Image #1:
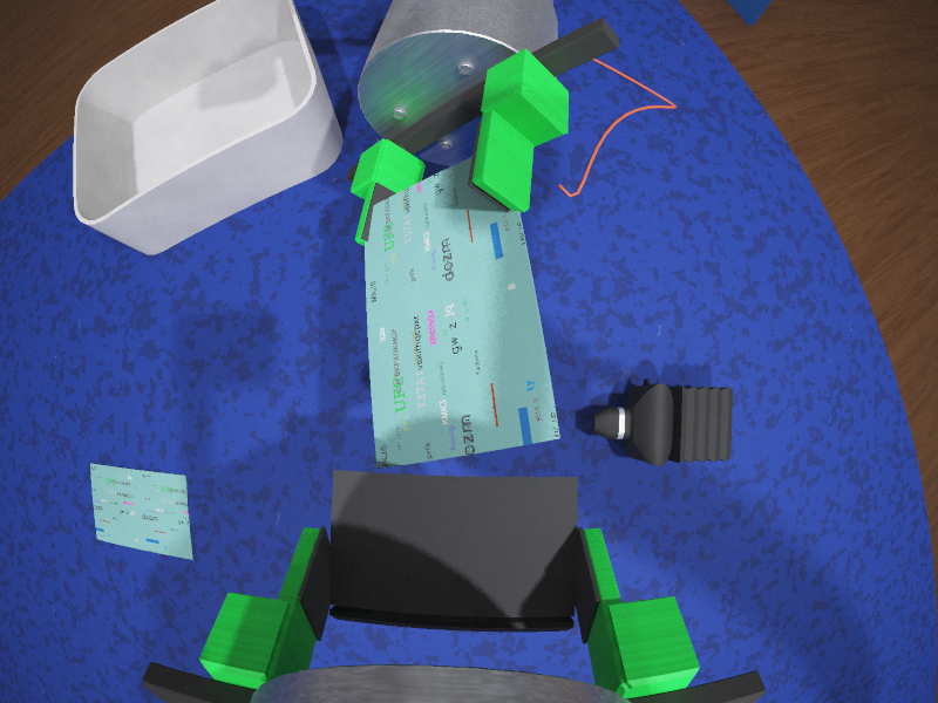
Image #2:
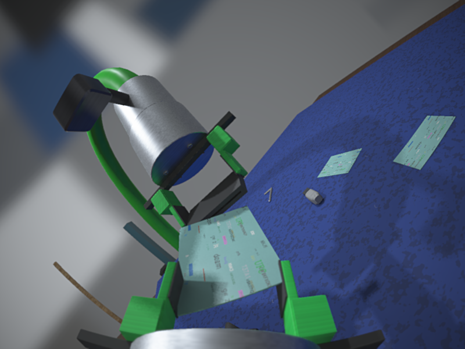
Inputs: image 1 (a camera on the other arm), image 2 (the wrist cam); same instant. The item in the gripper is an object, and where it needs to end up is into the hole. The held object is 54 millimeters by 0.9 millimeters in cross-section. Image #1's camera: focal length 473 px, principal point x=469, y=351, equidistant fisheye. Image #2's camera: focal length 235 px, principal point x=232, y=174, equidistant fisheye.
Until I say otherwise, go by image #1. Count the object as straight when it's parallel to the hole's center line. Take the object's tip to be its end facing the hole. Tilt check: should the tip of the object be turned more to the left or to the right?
left
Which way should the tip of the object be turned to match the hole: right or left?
Left
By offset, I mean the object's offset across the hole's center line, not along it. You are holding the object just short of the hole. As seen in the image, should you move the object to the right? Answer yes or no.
No
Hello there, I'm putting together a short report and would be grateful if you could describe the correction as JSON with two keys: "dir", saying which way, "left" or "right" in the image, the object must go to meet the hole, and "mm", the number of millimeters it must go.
{"dir": "left", "mm": 1.0}
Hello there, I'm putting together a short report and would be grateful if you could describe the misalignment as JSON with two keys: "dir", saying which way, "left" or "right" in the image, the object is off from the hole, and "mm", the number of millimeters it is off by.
{"dir": "right", "mm": 1.0}
